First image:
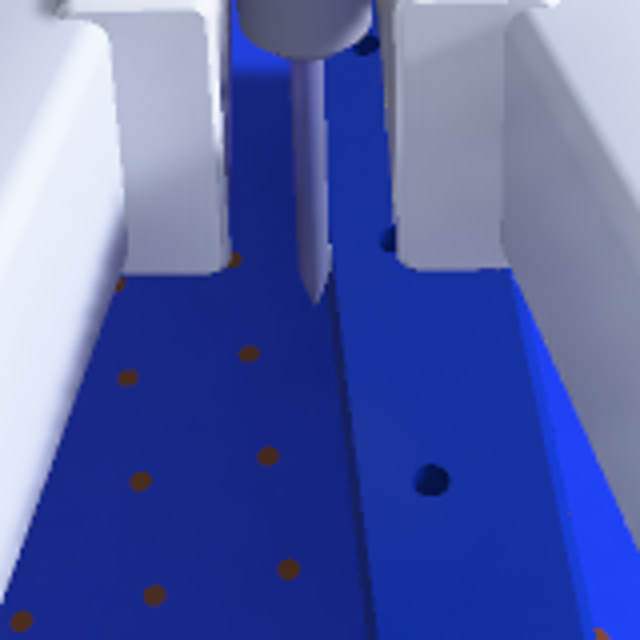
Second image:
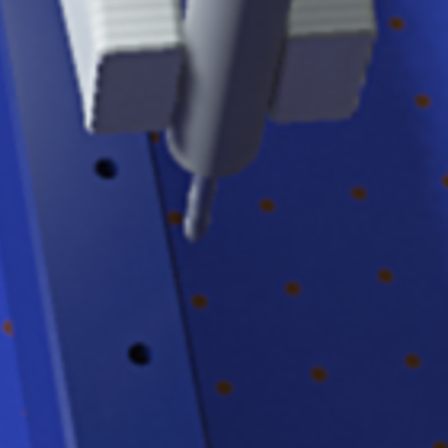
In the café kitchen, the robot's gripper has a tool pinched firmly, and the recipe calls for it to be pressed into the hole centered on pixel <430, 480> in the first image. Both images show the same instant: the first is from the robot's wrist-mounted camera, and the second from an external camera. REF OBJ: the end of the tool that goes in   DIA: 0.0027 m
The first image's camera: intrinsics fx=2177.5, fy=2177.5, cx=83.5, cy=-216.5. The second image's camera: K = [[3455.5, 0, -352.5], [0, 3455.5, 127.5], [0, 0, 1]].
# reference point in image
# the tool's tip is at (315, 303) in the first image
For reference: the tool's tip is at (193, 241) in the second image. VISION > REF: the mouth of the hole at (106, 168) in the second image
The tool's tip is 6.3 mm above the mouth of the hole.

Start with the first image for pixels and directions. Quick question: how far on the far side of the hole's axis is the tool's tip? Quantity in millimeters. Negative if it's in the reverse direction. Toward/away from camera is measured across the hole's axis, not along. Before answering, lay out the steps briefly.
The first image: leading end at (315, 303), hole at (430, 480)
The second image: leading end at (193, 241), hole at (106, 168)
Let g be the gap along the axis, d the offset away from the first image's camera, and s the offset to the right in the first image
s ≈ -6.6 mm
In the first image it looks 15.5 mm out along the axis: 0.58 g + 0.81 d + 0.02 s = 15.5
In the second image it looks -5.4 mm out along the axis: 0.53 g - 0.76 d - 0.38 s = -5.4
Solving: g = 6.3 mm, d = 14.8 mm
So: 14.8
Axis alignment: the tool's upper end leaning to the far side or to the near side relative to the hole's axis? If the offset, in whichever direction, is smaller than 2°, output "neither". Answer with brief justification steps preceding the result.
If it were straight, the tool would be seen about 40° from end-on
It's seen about 46° from end-on
Its upper end leans 46 - 40 = 6° to the far side, so its leading end points to the near side
So: Far side
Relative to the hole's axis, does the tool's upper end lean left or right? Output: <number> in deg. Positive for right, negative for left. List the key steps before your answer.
Leading end at (315, 303)
30 mm back along its center line: (304, 22)
If it were straight, that would be at (261, 51)
The difference has a component of 47.2 px right
At about 12.84 px/mm, that's 47.2 / 12.84 = 3.7 mm
Its upper end leans asin(3.7 / 30) = 7° that way, so its leading end points left
So: 7
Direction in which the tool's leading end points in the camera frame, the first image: [0.08, 0.86, 0.51]
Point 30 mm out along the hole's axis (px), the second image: (146, 37)
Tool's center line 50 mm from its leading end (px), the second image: (228, 59)
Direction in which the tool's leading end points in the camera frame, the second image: [0.07, 0.42, 0.90]
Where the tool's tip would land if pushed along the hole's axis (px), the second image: (184, 267)
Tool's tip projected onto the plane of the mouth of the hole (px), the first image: (325, 350)
